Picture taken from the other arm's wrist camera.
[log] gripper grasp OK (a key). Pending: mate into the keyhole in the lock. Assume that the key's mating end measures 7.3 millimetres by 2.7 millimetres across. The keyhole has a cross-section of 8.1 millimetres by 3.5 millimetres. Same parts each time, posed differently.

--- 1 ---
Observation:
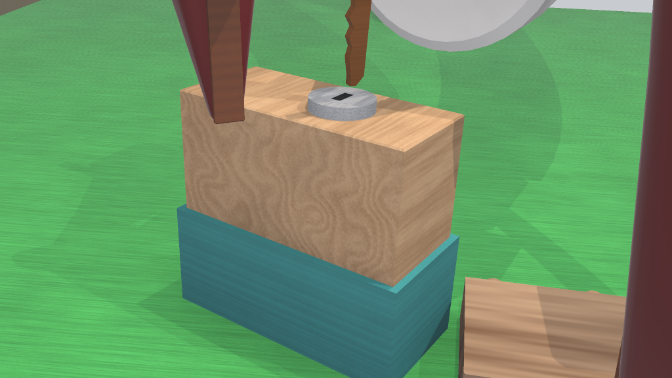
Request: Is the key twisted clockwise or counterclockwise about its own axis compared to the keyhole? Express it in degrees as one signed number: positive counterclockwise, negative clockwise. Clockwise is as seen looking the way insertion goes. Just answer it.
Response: -26.1
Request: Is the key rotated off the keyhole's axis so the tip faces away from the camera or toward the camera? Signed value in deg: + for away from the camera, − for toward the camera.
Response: 1.1
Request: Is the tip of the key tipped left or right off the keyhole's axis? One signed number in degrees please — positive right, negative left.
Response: -2.5
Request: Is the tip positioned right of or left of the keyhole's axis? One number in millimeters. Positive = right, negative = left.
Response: 2.5
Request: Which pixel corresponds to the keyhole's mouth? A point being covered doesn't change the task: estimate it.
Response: (342,96)

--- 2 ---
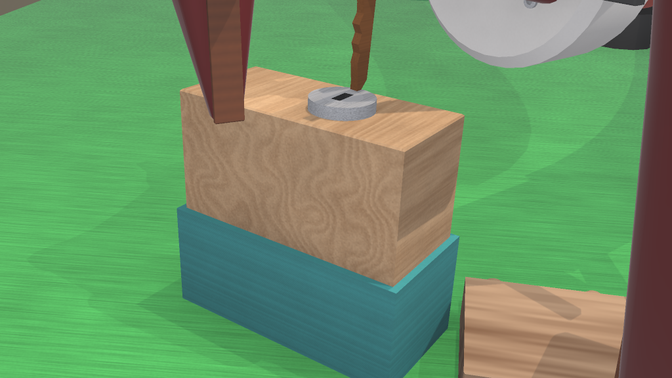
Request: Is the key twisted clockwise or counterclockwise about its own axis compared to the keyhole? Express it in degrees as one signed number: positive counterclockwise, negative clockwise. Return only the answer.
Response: -4.6
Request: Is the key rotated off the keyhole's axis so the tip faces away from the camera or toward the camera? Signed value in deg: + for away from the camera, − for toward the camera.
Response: 1.7
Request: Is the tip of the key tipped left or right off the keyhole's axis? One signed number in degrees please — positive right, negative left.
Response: -3.1
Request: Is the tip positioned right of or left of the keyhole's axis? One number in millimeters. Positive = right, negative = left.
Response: 4.0
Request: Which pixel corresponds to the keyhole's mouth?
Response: (342,96)

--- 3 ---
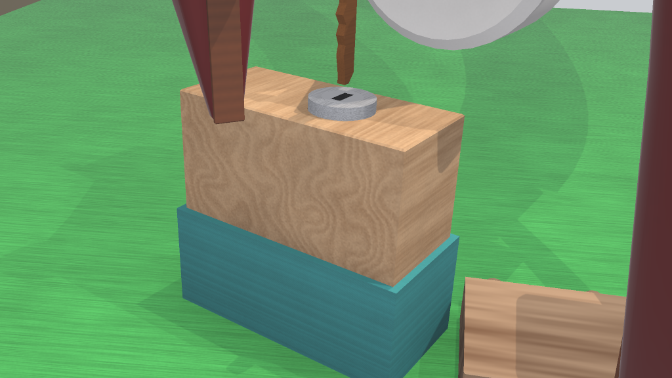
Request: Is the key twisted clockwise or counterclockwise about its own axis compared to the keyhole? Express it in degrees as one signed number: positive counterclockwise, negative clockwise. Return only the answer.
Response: 0.0
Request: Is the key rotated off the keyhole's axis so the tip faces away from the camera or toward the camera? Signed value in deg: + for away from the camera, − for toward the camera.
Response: 0.0
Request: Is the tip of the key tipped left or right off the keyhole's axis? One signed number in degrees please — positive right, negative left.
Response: 0.0
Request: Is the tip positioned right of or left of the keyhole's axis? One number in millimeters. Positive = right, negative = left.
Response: 0.0
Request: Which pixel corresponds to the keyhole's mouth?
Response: (342,96)

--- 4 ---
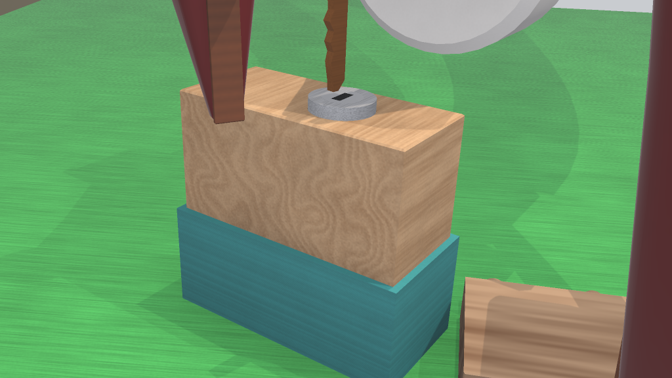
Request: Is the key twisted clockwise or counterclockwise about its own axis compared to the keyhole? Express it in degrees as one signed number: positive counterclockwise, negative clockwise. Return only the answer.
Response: -10.8
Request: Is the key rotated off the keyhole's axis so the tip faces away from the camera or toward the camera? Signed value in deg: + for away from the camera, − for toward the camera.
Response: 0.0
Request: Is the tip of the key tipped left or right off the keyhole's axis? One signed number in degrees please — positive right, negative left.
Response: 0.0
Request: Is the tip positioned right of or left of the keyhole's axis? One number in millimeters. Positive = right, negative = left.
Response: -3.1
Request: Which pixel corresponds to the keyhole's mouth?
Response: (342,96)

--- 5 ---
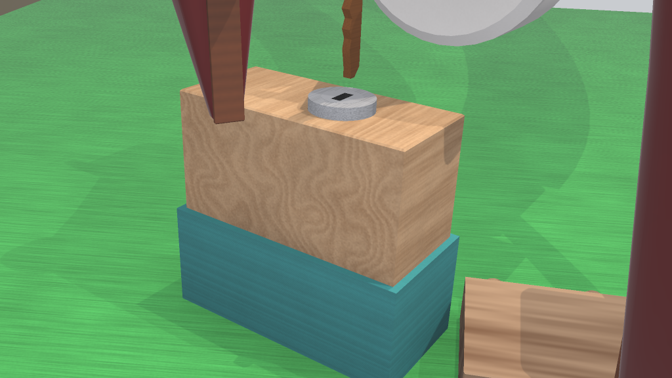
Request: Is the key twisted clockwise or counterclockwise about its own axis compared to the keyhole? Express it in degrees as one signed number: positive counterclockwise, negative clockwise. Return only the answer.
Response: 0.0
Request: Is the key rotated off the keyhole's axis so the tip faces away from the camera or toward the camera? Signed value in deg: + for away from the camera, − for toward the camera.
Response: 0.0
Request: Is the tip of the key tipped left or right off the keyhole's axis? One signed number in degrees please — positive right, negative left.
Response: 0.0
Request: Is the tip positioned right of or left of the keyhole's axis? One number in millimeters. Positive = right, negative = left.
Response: 1.7
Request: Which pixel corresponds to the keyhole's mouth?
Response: (342,96)

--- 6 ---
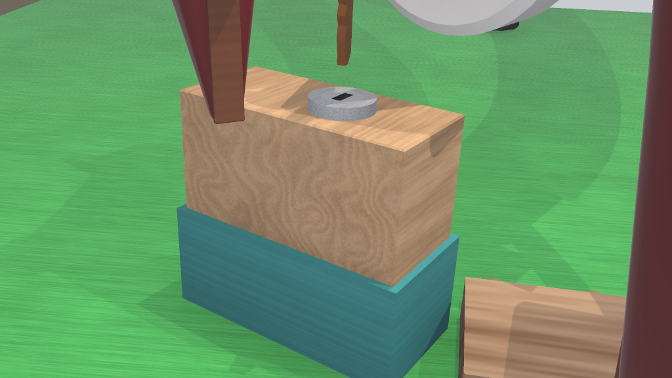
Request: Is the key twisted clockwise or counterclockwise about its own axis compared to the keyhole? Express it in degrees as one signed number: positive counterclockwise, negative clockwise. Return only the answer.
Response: 13.5
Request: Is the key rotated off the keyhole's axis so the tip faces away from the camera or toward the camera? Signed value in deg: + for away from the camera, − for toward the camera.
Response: 0.0
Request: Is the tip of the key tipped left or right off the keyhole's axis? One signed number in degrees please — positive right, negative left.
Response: 0.0
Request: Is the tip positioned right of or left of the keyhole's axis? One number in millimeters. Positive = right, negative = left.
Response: -0.5
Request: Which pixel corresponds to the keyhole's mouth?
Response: (342,96)

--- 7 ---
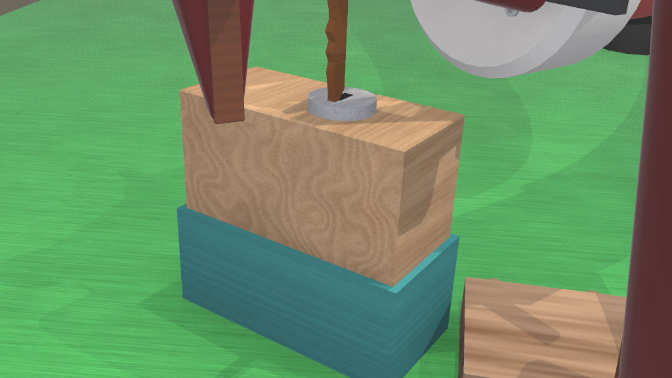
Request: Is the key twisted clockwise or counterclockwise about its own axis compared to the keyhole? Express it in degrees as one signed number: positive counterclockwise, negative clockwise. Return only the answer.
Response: -2.4
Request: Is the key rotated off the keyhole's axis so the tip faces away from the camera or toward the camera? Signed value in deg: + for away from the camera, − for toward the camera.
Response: 0.0
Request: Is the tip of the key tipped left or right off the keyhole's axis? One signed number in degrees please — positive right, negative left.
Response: 0.0
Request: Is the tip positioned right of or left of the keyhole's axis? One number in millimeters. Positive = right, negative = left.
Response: -2.8
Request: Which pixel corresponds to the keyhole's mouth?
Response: (342,96)

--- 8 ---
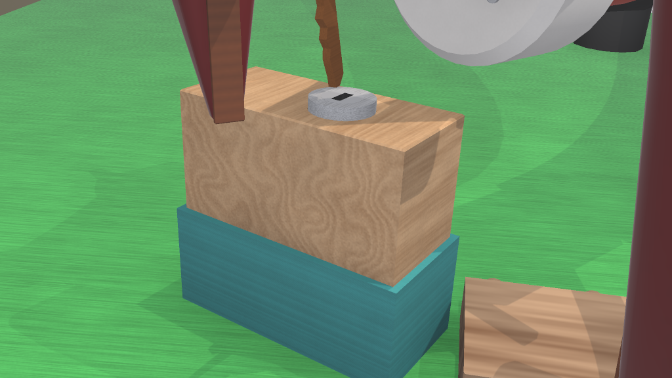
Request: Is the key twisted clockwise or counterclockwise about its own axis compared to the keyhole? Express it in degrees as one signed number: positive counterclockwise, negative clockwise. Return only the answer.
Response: 0.5
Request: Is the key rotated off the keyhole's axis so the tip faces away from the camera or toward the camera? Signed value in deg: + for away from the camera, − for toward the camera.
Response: 3.2
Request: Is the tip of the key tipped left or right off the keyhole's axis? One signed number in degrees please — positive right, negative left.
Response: 8.7
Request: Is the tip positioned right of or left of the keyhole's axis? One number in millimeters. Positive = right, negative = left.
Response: -2.6
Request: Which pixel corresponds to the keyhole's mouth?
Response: (342,96)
